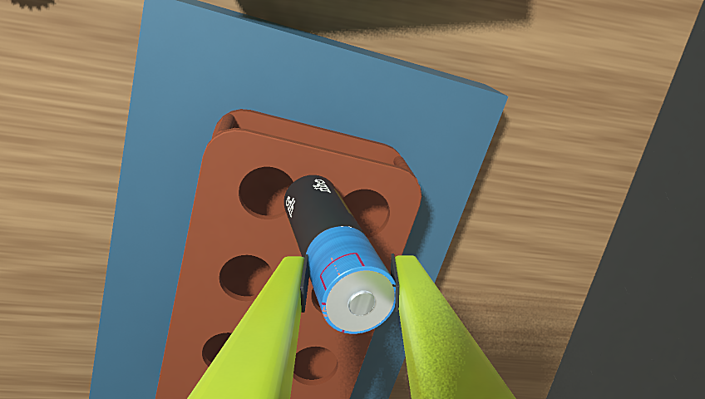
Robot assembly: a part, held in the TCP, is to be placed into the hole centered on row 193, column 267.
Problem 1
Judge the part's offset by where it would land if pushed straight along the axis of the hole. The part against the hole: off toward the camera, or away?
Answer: toward the camera

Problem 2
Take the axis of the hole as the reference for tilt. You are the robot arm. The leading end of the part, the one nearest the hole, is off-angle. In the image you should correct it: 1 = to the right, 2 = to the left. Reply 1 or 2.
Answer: 1

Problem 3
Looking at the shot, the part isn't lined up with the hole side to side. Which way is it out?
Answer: Right

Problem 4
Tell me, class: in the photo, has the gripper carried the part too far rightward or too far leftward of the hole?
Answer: It has carried it too far rightward.

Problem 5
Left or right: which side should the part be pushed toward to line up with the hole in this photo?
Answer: left
